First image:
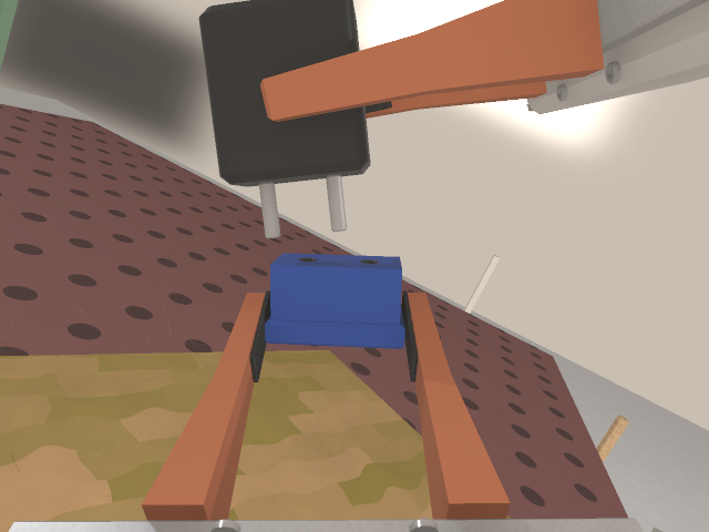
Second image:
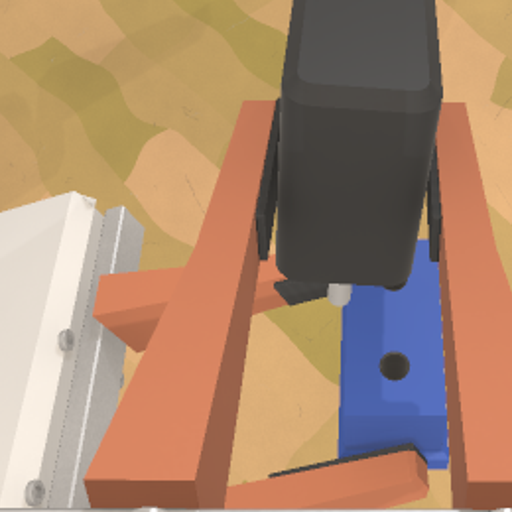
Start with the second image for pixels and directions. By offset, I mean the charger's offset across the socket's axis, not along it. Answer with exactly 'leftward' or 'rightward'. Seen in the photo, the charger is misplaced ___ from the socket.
leftward
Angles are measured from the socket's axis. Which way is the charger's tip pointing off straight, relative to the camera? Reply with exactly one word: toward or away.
toward
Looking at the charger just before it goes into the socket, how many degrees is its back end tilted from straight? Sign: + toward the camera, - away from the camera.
-8°
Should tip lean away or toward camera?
away
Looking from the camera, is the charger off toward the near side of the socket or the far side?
Far side
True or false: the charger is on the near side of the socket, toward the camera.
False
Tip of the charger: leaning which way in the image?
Left
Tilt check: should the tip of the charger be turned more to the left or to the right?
right
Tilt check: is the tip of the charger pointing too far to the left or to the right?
left
